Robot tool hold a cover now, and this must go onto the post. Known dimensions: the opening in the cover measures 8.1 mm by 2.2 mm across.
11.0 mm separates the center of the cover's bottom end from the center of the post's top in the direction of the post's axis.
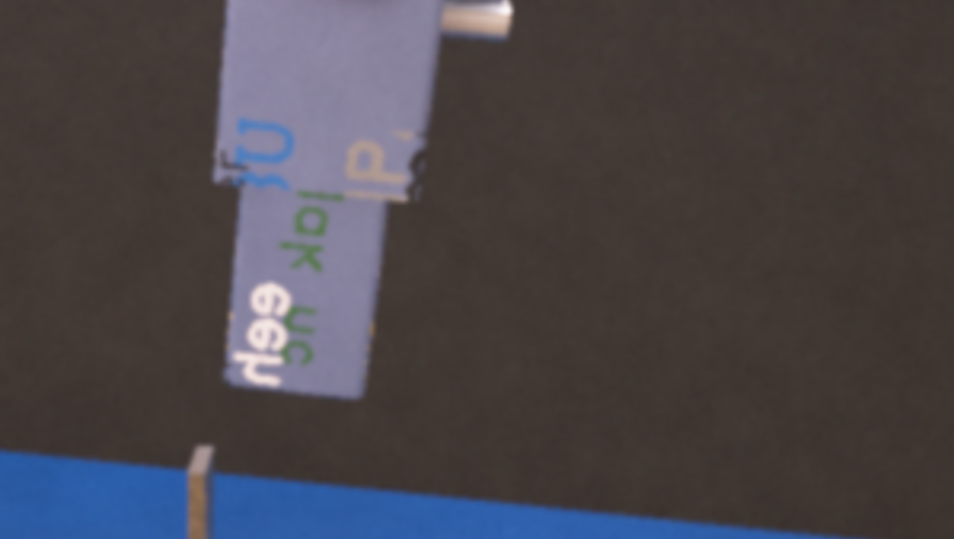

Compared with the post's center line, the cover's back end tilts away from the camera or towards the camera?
Towards

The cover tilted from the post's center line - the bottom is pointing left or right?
Left

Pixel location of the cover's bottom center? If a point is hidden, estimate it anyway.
[299, 353]

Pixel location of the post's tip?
[201, 459]

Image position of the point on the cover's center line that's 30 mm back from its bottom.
[332, 51]

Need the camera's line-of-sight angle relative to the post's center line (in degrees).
69°

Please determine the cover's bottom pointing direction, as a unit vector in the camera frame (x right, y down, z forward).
[-0.04, 0.90, 0.43]

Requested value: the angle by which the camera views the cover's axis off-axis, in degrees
66°

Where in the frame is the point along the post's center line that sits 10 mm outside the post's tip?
[200, 365]

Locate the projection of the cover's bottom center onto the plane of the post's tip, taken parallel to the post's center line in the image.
[297, 456]
